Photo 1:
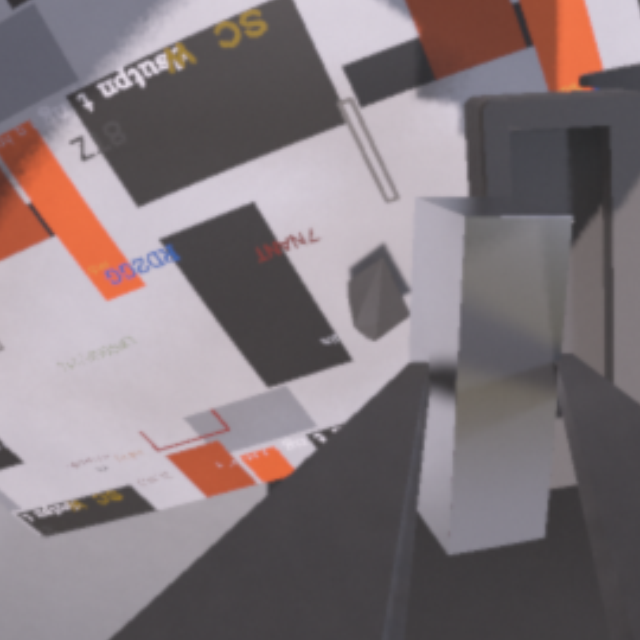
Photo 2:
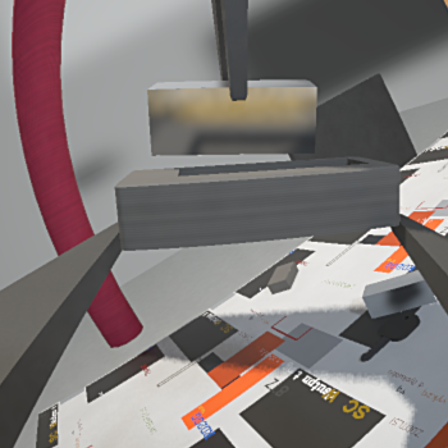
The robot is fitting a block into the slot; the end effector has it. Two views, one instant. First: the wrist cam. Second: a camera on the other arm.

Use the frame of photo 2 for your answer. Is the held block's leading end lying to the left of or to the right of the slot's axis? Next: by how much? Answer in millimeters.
Left, 11.2 mm

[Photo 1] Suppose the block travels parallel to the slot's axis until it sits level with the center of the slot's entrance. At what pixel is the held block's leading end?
(451, 340)

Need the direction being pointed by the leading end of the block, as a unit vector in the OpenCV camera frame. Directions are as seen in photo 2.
[0.00, 0.95, 0.30]

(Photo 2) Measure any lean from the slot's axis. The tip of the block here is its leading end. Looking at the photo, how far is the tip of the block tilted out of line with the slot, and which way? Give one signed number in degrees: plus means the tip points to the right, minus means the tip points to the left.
-2°

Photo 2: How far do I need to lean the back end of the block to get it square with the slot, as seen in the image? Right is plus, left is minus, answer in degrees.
-2°

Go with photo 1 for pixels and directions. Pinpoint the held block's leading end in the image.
(455, 350)

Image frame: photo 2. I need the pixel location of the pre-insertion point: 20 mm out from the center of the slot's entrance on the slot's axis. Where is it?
(268, 94)

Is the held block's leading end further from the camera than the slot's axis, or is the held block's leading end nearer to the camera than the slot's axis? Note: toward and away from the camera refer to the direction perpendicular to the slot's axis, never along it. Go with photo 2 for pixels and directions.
Further

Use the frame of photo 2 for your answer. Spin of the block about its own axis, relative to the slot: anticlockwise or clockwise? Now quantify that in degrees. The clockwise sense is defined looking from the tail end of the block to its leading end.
Clockwise, 7°

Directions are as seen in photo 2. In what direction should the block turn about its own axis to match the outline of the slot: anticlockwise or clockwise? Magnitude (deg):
Anticlockwise, 7°

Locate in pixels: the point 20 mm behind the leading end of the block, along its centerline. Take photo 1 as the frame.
(507, 392)

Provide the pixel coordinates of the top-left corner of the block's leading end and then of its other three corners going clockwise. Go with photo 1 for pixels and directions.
(414, 196), (509, 197), (491, 480), (405, 492)

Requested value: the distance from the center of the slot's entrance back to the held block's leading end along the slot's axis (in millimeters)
4.7 mm

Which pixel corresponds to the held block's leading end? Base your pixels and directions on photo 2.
(233, 147)

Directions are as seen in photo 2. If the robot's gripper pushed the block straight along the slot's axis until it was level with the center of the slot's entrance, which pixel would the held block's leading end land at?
(234, 161)

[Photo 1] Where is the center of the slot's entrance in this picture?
(565, 279)

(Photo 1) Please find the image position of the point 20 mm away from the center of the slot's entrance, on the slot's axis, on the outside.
(603, 315)

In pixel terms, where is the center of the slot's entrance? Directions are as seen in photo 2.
(271, 166)

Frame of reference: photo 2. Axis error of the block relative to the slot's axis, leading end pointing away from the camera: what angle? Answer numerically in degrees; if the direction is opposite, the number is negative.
+13

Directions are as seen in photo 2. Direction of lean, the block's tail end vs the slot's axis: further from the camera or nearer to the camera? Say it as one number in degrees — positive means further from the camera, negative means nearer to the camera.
-13

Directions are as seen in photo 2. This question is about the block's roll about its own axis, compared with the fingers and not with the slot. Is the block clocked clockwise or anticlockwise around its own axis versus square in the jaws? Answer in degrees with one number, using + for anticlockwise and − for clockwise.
-7

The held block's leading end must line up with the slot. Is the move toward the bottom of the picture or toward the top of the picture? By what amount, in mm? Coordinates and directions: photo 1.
Up, 9.6 mm

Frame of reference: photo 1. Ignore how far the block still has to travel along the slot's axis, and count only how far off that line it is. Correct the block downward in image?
No

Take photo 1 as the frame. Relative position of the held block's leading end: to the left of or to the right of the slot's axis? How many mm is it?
Left, 19.8 mm

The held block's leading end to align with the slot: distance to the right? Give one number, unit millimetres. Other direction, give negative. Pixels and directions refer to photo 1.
+19.8
